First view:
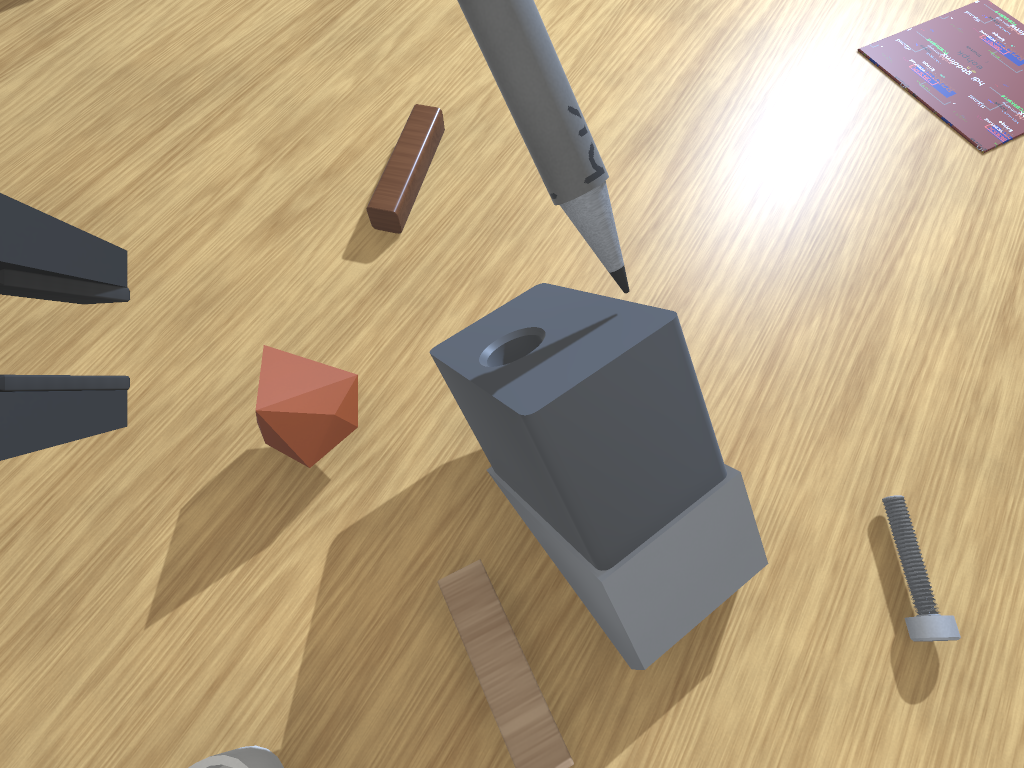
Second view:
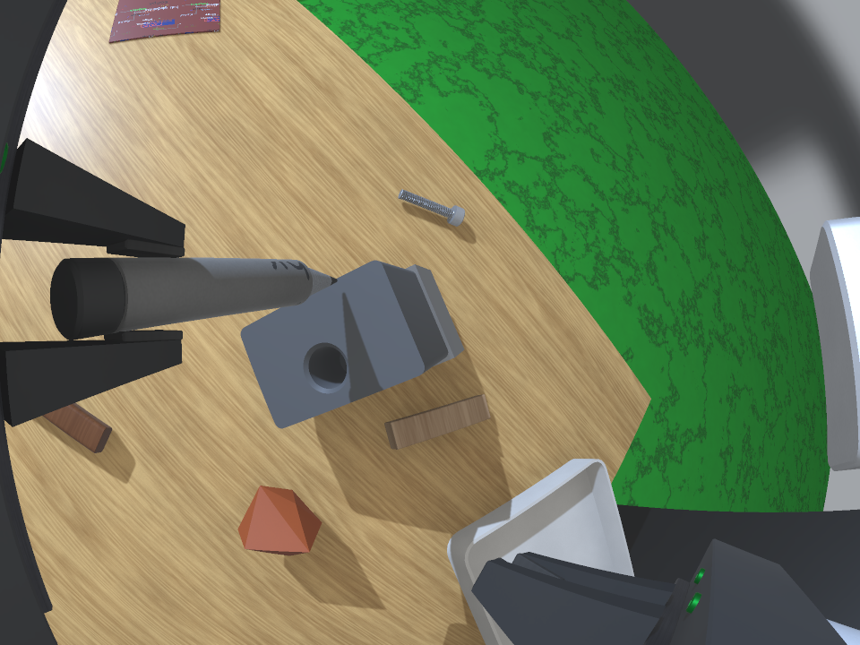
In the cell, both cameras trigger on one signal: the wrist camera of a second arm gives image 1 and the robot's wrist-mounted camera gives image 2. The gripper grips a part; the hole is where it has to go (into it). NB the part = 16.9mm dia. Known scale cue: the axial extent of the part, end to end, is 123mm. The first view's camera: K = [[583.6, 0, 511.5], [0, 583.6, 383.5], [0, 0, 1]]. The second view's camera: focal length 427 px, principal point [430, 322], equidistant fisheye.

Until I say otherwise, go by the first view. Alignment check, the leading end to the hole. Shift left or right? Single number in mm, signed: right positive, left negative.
-40
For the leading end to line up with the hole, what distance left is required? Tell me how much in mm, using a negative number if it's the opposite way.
40
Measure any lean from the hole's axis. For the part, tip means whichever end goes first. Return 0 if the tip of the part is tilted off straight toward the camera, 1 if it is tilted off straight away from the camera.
0
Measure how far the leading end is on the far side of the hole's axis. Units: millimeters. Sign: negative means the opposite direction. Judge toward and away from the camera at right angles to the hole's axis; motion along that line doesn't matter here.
-7
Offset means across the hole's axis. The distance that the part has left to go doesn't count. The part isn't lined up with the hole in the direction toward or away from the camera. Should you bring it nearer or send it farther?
Farther
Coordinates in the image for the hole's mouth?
[512, 346]
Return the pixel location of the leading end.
[627, 292]
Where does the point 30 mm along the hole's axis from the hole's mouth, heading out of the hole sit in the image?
[473, 263]
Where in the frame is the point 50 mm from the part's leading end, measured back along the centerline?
[555, 132]
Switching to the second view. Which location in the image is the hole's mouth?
[325, 368]
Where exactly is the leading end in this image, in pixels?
[335, 280]
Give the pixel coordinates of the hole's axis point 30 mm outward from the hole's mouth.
[292, 378]
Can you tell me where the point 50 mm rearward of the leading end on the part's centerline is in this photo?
[265, 284]
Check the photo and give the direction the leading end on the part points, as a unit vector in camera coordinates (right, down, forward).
[0.27, -0.11, 0.96]
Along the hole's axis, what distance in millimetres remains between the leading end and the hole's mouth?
5 mm
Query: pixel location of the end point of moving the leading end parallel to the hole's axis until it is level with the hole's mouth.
[340, 281]
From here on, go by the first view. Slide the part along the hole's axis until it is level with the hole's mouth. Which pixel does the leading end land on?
[631, 305]
